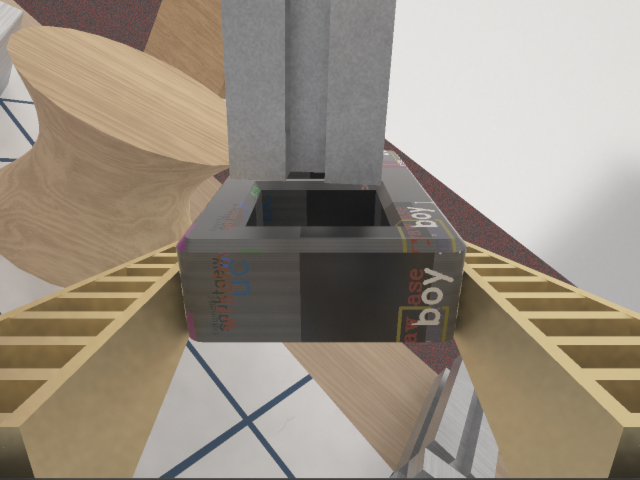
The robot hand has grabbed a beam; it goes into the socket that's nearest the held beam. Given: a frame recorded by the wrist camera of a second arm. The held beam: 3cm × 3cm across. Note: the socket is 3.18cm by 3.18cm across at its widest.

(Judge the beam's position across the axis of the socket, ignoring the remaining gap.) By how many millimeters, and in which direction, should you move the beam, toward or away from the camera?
2.6 mm away from the camera
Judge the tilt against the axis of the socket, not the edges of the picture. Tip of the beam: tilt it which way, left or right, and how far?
1.7° to the right
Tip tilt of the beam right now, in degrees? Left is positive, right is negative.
+1.7°
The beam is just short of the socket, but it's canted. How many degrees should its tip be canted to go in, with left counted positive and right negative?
-1.7°
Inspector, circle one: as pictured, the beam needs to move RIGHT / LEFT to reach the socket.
Right
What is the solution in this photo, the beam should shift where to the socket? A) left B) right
B
